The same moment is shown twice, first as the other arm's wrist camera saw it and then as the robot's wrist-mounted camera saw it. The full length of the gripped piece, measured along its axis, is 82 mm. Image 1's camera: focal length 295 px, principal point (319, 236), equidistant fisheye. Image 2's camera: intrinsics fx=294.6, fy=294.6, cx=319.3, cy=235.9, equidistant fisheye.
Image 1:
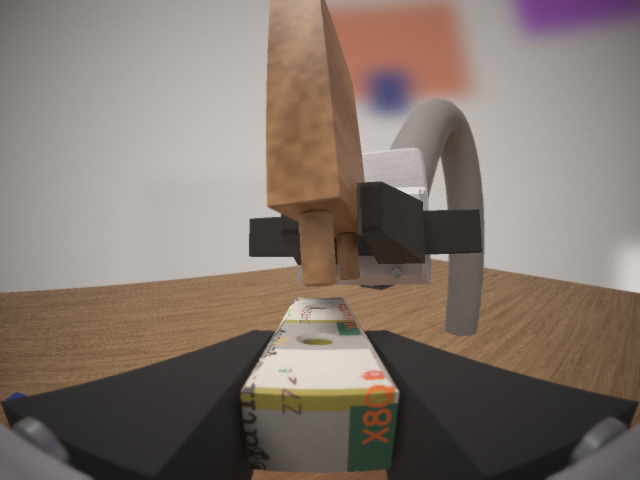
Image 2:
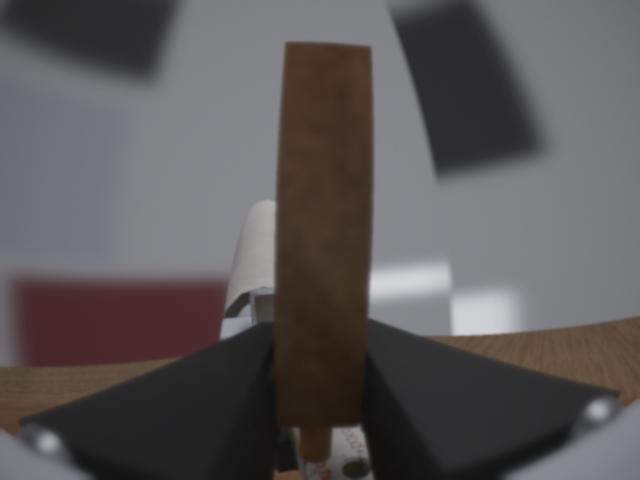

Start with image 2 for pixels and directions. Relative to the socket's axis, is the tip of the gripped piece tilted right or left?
left
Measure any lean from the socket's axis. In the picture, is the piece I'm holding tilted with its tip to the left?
Yes
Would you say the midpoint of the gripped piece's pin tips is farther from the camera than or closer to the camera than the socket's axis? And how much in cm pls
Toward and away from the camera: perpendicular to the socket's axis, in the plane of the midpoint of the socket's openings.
0.3 cm closer
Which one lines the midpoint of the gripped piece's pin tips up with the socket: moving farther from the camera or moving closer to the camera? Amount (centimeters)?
0.3 cm farther
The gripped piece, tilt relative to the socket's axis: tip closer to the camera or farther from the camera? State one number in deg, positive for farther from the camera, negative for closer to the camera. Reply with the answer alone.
2.8
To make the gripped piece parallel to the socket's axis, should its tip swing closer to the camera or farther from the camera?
closer
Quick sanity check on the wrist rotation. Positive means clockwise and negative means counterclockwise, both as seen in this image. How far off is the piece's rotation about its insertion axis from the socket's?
15.1°
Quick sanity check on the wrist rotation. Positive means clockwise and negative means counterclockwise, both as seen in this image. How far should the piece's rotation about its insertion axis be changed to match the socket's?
-15.1°
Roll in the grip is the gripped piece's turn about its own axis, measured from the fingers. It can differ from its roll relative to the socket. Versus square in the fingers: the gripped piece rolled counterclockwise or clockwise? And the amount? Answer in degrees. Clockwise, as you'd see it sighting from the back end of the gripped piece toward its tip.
0.1 deg clockwise
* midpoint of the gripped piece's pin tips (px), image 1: (338, 281)
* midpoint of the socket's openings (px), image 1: (318, 319)
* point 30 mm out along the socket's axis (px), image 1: (318, 207)
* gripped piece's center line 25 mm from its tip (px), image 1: (331, 192)
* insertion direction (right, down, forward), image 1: [0.00, 1.00, -0.06]
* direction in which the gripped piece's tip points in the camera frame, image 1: [0.06, 0.99, -0.13]
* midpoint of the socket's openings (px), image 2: (331, 429)
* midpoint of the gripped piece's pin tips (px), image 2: (314, 409)
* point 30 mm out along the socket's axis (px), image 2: (327, 341)
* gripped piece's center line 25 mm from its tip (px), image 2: (316, 329)
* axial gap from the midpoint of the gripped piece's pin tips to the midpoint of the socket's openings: 1.0 cm
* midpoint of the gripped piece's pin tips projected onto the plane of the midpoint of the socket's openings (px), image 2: (316, 435)
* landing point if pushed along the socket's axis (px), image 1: (338, 317)
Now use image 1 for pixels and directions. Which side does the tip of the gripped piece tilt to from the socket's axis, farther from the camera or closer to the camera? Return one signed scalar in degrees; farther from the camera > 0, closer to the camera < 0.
-3.8
